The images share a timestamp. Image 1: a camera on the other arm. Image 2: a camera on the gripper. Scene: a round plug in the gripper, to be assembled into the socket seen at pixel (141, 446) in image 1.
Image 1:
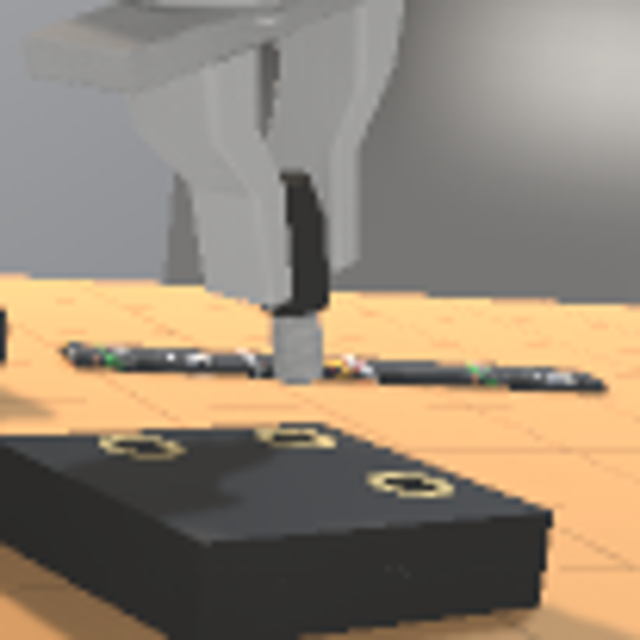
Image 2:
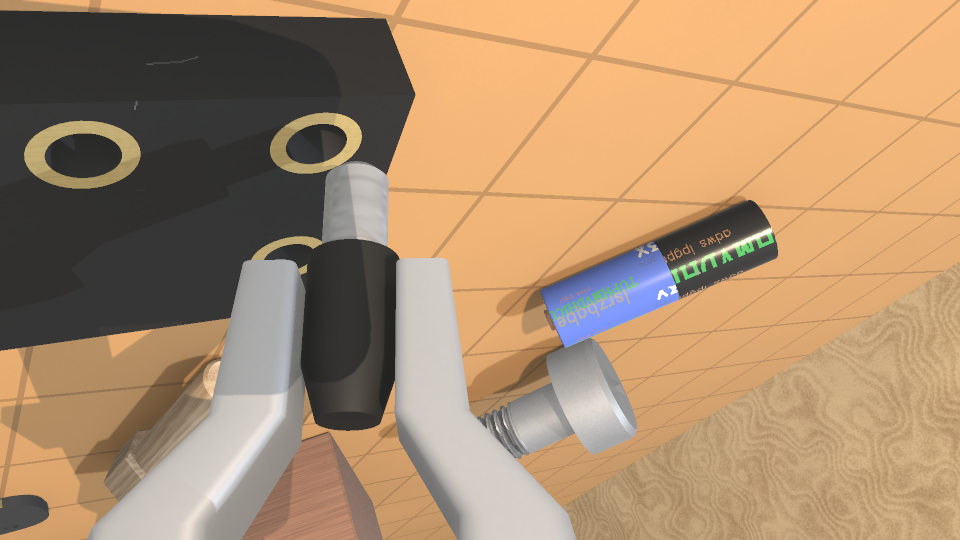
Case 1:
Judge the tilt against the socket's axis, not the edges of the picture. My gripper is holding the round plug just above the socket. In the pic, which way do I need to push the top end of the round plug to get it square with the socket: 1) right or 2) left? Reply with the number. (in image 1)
1

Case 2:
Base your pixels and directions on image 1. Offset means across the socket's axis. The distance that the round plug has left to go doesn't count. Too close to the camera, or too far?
Too far.

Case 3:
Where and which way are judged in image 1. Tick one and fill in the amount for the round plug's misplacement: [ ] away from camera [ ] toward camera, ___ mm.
Away from camera, 23.5 mm

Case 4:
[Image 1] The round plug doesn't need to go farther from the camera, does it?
No, it doesn't.

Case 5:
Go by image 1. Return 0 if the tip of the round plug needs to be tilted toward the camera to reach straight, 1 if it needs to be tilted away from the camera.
0

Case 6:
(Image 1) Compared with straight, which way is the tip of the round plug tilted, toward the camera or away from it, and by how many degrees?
Away from the camera, 14°

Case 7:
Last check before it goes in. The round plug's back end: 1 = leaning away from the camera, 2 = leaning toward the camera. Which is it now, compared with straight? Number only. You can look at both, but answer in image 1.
2

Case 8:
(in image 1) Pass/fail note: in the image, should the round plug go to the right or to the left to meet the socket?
To the left
